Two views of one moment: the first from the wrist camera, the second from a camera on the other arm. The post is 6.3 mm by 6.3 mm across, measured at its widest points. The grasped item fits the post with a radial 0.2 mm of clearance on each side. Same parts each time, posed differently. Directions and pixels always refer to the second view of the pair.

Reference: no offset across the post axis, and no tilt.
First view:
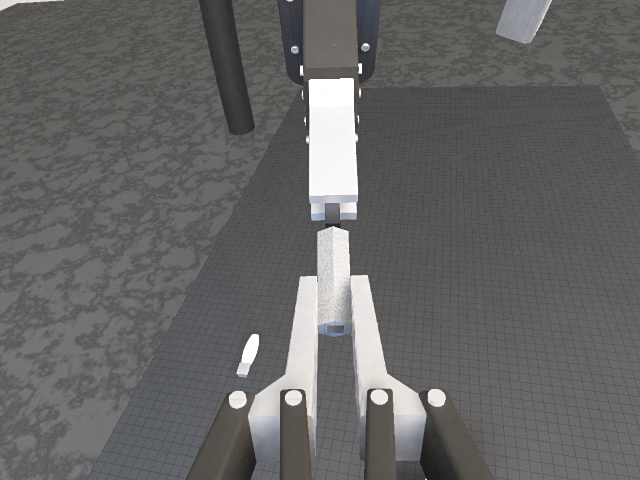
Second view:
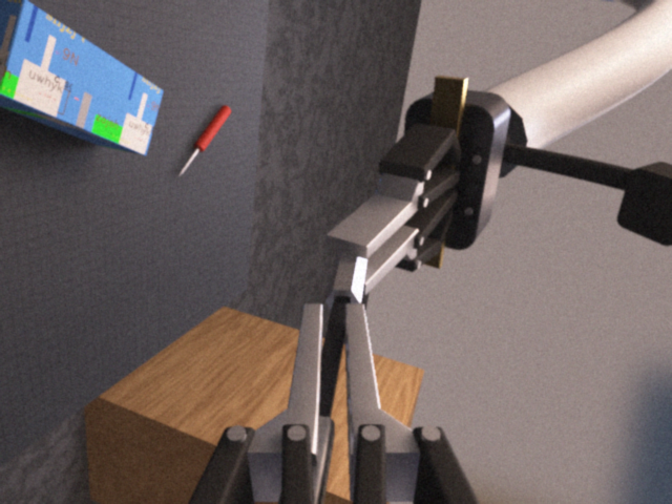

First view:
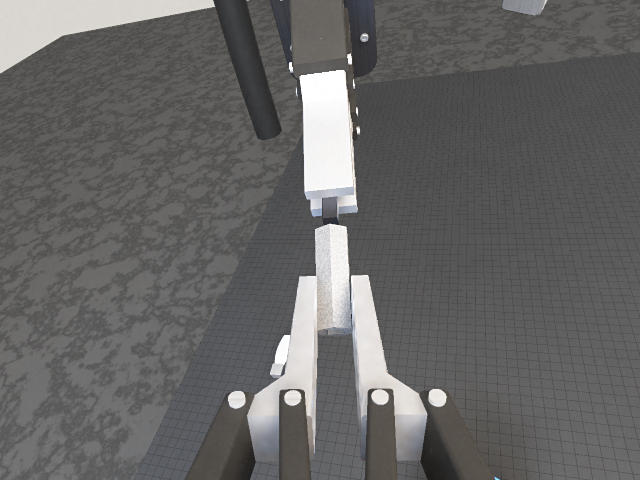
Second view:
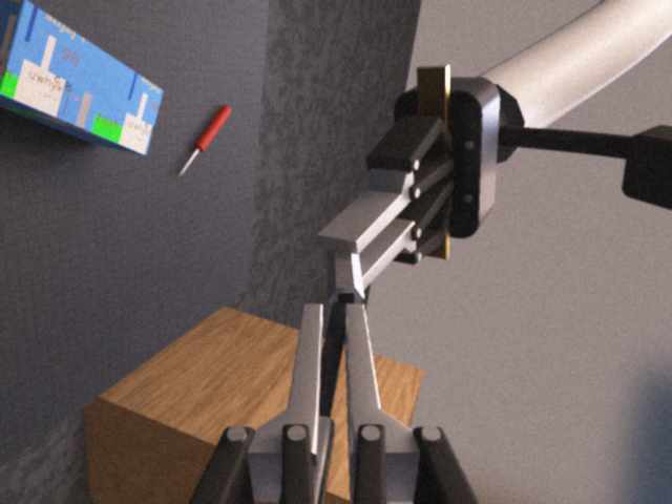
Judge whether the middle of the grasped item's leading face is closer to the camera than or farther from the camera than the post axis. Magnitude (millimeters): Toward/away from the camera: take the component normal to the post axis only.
closer, 0.6 mm

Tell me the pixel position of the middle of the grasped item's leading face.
(345, 300)

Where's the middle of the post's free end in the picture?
(340, 309)

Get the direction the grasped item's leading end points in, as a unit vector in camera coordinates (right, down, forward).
[0.02, 0.51, -0.86]

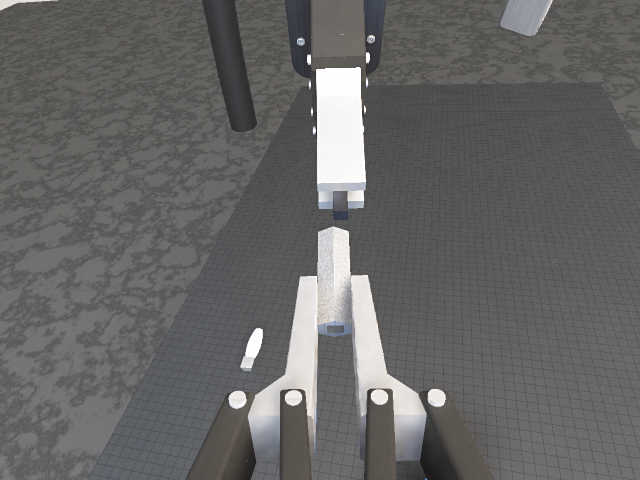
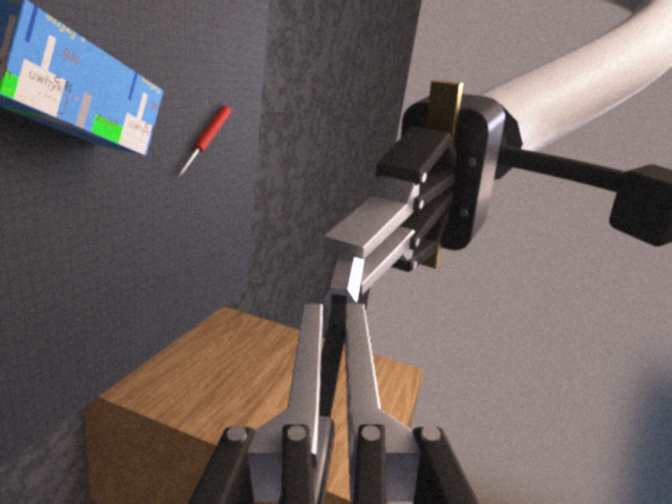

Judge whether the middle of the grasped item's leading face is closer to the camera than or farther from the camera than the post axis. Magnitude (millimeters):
farther, 3.6 mm

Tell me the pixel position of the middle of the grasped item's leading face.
(338, 301)

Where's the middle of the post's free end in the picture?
(340, 309)

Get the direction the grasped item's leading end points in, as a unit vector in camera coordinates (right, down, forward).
[-0.14, 0.50, -0.85]

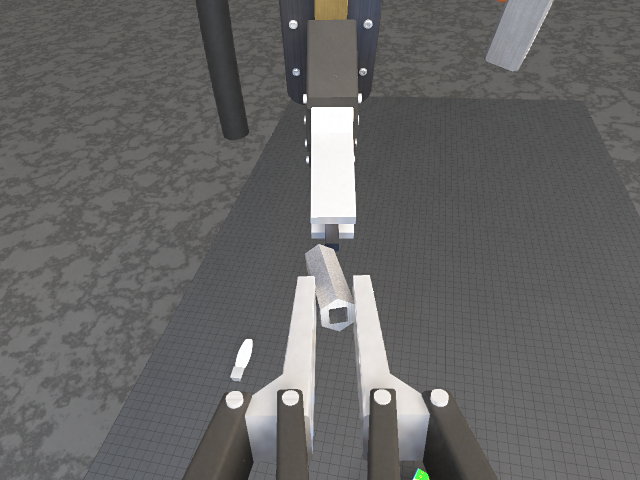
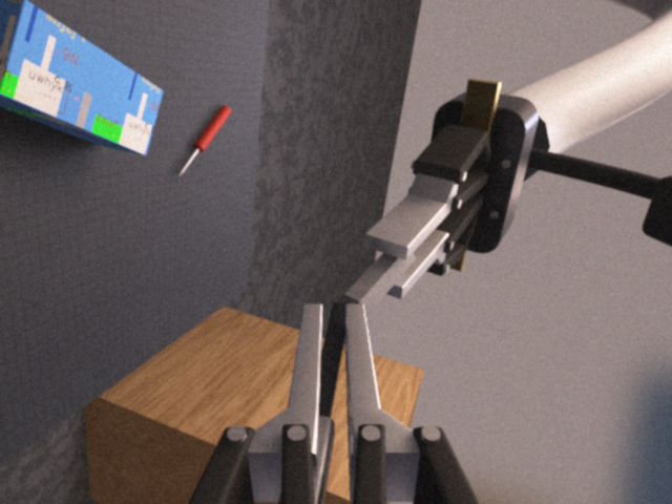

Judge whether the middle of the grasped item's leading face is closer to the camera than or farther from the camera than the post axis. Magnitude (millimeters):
farther, 5.0 mm

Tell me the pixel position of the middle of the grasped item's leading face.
(351, 308)

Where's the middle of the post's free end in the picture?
(340, 309)

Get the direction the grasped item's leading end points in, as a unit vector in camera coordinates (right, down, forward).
[-0.58, 0.55, -0.61]

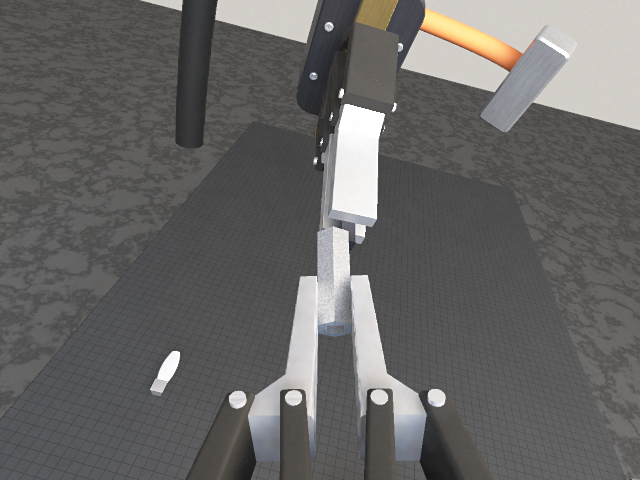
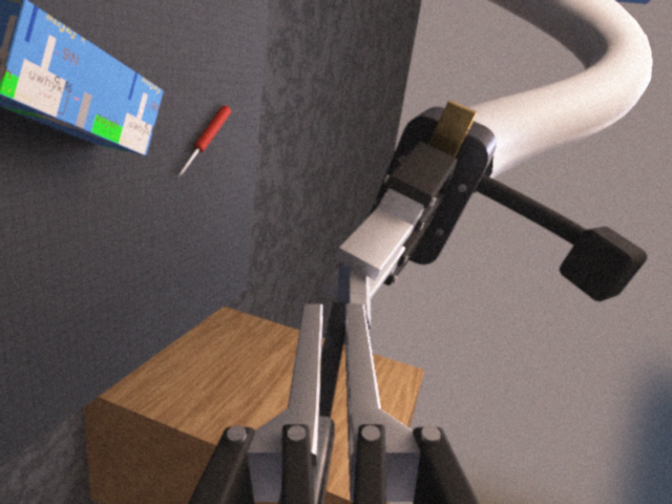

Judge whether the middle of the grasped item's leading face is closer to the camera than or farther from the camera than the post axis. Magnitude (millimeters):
farther, 7.0 mm

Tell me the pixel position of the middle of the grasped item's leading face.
(353, 324)

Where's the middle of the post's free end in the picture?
(340, 309)

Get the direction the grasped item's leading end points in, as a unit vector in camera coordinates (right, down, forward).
[-0.04, 0.56, -0.83]

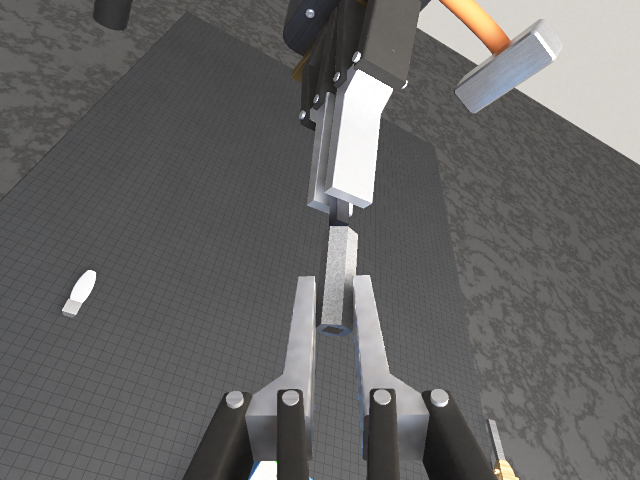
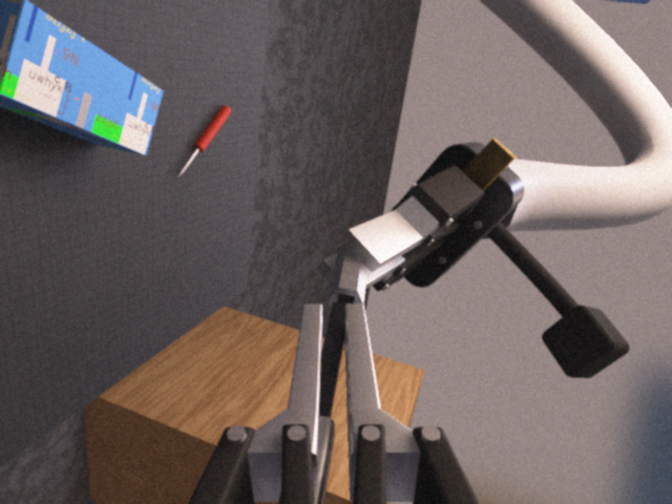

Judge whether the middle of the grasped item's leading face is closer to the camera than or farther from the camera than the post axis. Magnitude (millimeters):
closer, 0.2 mm

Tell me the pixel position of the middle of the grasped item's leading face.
(345, 301)

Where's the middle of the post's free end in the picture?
(340, 309)

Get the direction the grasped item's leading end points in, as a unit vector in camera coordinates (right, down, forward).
[-0.10, 0.47, -0.88]
